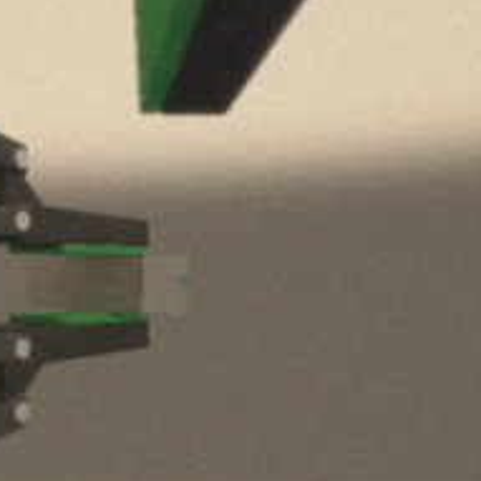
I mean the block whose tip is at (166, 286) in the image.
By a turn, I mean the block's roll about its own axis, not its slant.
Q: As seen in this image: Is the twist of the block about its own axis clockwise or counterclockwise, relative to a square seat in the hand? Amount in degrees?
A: 2° clockwise
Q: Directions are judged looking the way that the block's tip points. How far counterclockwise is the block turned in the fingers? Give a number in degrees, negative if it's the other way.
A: 2
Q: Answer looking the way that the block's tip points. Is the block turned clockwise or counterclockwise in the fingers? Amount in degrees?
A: 2° counterclockwise
